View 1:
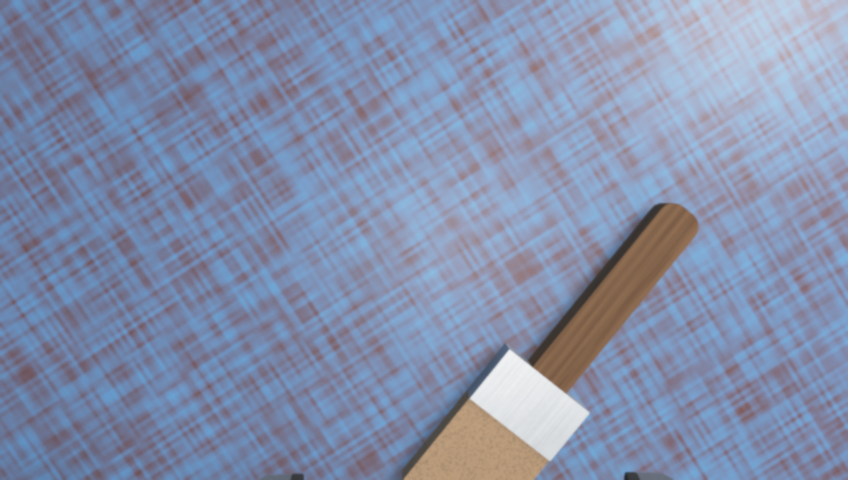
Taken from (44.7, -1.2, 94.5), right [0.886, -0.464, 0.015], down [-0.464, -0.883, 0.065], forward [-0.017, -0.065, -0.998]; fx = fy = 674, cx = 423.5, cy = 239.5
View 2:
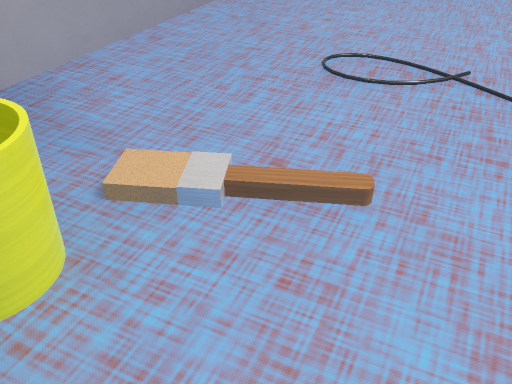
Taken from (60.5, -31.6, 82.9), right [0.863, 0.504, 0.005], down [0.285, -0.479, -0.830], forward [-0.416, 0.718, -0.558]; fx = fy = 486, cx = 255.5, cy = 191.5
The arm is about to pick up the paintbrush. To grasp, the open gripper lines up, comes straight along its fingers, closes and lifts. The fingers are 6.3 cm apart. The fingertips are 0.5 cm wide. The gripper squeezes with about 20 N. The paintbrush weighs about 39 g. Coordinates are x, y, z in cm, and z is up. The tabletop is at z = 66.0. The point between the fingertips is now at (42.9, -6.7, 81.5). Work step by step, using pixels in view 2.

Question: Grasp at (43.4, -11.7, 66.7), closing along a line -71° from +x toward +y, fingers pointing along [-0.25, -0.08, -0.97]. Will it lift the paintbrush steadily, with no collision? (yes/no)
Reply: Open fingertips: (161, 203) and (194, 151)
Their height above the table: 0.7 cm
Way in: clear.
The fingers overlap it by 0.7 cm from their tips.
Width at the pads: 4.3 cm
Once gripped, the pads press on it head-on.
Weight: about 39 g
Center of mass: (219, 179)
The pads can hold that.
Answer: yes
